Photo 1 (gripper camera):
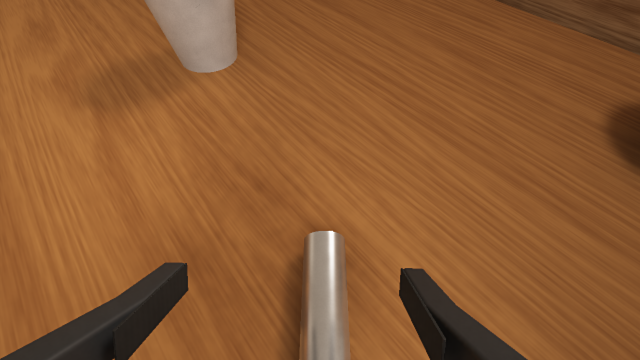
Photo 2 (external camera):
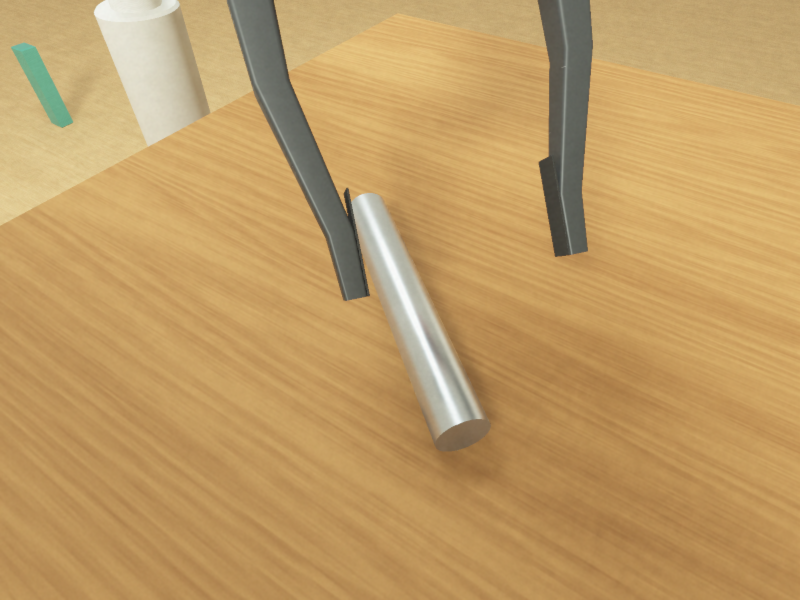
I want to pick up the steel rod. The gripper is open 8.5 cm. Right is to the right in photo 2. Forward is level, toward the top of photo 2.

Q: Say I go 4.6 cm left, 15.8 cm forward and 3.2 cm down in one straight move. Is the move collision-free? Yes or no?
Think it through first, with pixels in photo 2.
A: Path of the gripper's tip: (468, 275) to (372, 143)
Height above the table: 6.6 cm to 3.4 cm
Nothing is in the way.
Answer: Yes
